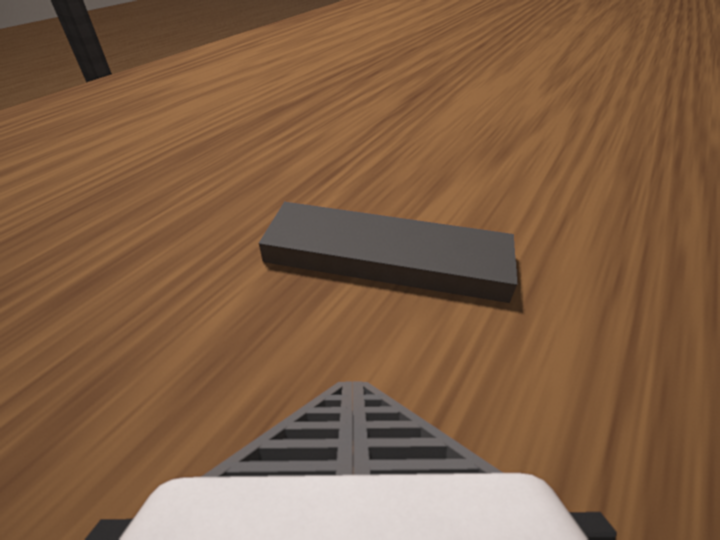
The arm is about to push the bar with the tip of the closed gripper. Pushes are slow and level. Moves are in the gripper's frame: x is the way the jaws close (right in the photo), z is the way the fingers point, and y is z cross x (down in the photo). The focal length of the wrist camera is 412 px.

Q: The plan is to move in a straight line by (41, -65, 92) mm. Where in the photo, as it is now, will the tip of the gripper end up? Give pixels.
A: (426, 206)

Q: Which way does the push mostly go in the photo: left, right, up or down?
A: up

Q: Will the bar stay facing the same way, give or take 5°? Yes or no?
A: No

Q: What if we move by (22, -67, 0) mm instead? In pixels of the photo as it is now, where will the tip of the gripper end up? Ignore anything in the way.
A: (417, 200)
